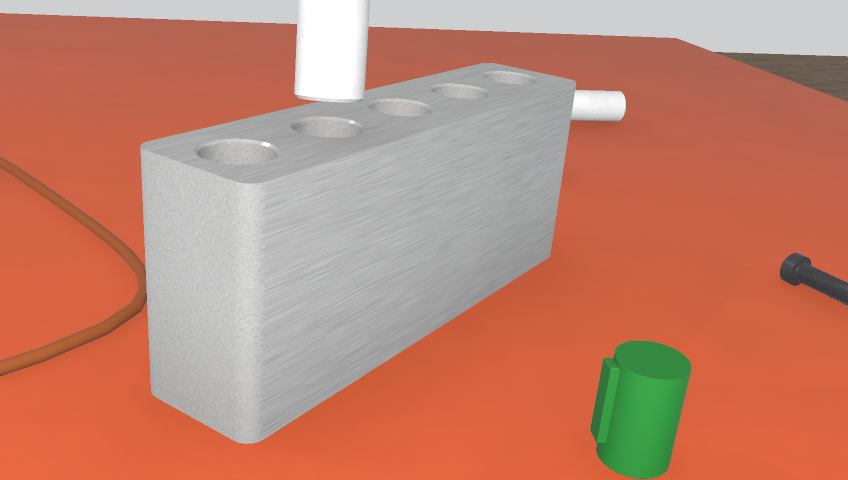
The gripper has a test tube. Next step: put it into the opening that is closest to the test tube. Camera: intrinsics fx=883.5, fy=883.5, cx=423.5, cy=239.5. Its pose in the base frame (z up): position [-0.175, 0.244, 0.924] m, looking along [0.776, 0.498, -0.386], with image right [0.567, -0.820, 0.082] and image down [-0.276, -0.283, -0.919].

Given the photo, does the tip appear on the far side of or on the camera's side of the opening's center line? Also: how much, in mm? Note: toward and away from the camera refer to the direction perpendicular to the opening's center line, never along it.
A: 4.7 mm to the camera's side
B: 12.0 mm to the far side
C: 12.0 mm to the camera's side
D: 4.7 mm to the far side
A
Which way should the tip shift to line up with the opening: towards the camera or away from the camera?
away
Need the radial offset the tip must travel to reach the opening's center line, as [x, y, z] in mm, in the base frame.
[3.6, 3.0, 0.0]
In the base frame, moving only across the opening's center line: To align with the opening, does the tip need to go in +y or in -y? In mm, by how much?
3.0 mm +y
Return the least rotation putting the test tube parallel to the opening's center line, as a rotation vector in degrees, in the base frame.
[7, -9, 0]
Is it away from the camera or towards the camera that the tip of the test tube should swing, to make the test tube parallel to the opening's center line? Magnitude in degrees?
10.8° away
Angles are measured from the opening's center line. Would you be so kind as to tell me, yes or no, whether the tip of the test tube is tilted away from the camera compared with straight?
No
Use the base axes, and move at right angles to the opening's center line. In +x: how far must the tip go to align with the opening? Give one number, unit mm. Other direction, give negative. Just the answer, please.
3.6
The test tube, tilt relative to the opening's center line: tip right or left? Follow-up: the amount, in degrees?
0.5° left
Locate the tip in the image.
(329, 99)
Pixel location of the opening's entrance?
(328, 126)
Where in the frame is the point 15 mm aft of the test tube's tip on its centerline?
(332, 43)
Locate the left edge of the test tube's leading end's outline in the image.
(297, 97)
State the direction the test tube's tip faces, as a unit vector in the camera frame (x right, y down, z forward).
[-0.07, 0.98, 0.21]
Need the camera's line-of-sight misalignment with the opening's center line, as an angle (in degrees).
74.1
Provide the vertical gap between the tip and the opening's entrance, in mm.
8.9
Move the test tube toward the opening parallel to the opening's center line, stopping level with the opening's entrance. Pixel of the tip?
(327, 131)
